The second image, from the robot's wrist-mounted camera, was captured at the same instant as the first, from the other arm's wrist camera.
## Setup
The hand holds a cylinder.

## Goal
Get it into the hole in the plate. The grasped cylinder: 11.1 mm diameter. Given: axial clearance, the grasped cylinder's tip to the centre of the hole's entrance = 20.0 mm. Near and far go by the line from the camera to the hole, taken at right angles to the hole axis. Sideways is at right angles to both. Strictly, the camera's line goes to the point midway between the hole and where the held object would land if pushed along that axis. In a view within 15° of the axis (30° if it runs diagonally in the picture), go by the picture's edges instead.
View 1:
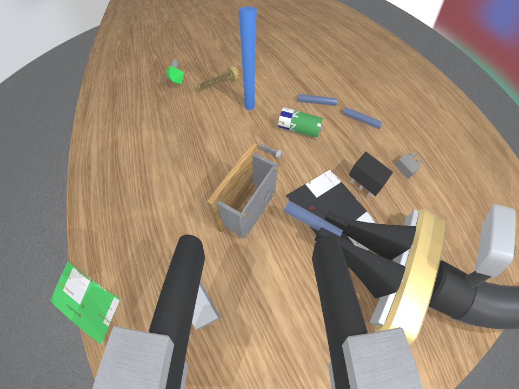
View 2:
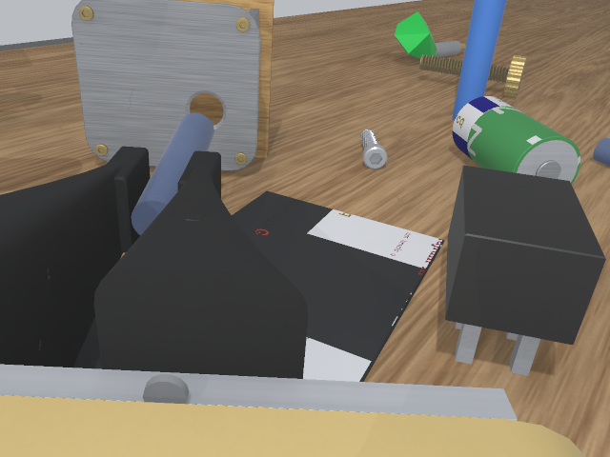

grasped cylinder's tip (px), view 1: (286, 206)
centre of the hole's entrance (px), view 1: (267, 196)
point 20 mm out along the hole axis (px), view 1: (286, 206)
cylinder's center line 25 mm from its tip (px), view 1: (310, 219)
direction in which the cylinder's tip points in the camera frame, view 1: [-0.86, -0.48, 0.18]
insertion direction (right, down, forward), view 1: [-0.86, -0.45, 0.24]
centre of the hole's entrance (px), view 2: (206, 111)
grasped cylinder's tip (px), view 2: (196, 129)
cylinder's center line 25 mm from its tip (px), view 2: (181, 164)
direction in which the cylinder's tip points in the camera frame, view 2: [0.00, -0.53, 0.85]
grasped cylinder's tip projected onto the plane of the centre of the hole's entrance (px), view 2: (206, 111)
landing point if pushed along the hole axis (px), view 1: (267, 195)

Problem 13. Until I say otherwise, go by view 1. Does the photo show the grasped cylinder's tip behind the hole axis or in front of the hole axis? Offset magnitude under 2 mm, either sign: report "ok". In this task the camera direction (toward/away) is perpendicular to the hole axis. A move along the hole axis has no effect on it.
ok

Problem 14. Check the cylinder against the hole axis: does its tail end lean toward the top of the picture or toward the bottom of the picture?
down

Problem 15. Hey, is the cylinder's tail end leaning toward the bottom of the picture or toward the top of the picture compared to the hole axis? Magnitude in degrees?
2° down

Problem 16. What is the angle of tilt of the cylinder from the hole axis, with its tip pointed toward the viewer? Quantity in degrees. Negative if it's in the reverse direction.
+3
